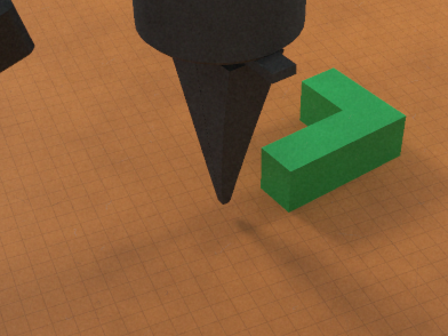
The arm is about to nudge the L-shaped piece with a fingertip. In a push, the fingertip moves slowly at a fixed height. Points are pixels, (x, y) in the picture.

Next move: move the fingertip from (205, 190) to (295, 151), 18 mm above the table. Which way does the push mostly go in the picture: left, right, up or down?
right

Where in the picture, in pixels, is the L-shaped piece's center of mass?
(334, 137)

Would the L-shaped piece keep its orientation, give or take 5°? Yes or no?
Yes
